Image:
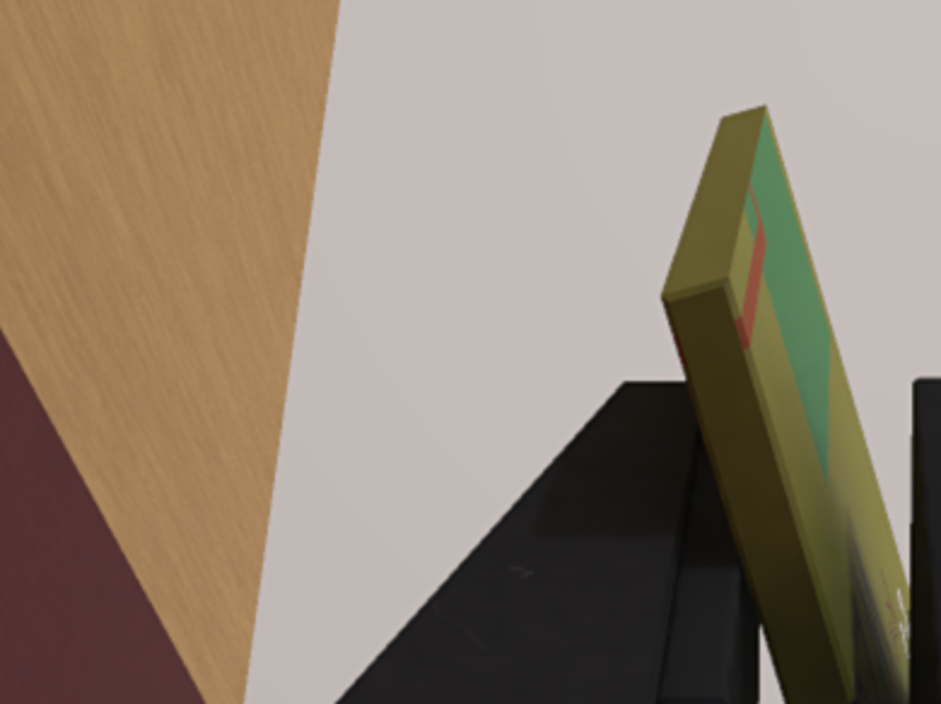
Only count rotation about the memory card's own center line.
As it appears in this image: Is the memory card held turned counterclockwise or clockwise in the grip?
Counterclockwise
